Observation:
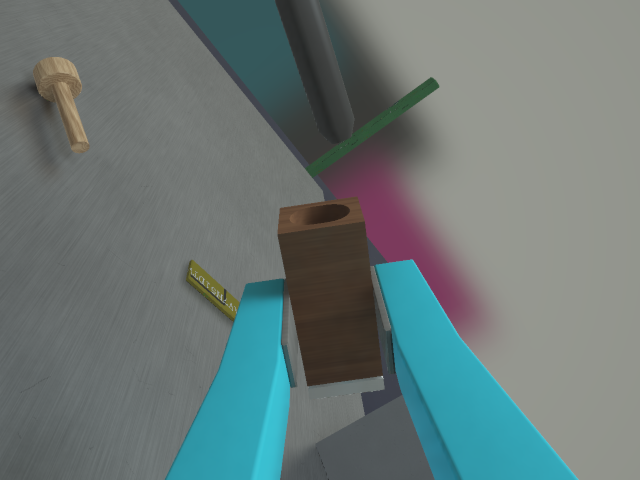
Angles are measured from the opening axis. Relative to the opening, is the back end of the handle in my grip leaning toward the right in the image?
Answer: No
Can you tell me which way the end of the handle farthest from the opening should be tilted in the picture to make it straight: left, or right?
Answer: Right
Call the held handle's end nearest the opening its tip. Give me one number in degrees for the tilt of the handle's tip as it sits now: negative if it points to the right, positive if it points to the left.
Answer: -10°
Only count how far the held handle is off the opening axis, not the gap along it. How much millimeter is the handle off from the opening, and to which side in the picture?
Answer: 7.2 mm to the right
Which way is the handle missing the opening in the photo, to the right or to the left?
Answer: It's missing it to the right.
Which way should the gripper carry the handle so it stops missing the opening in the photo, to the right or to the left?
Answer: It should carry it to the left.
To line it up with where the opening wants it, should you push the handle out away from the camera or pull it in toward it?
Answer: Pull in
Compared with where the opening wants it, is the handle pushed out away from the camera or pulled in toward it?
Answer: Pushed out
